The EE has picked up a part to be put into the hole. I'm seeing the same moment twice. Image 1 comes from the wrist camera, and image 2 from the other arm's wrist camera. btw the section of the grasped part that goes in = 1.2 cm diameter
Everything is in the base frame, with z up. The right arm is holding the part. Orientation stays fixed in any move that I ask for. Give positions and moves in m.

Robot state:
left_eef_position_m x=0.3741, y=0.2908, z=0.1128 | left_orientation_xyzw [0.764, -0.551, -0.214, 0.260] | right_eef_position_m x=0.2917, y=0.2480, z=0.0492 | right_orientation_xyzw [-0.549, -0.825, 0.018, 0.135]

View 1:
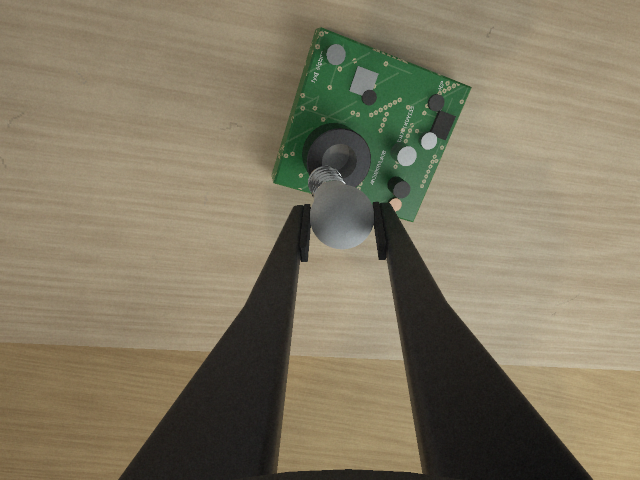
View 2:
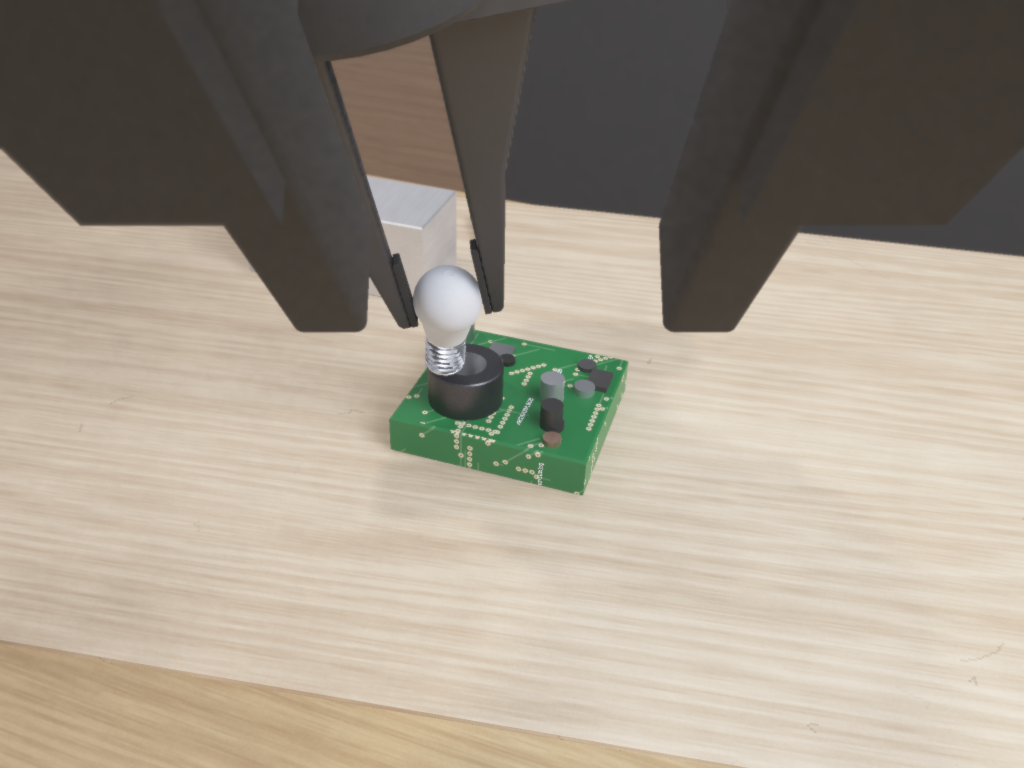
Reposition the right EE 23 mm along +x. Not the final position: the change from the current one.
x=0.0230, y=0.0000, z=0.0000
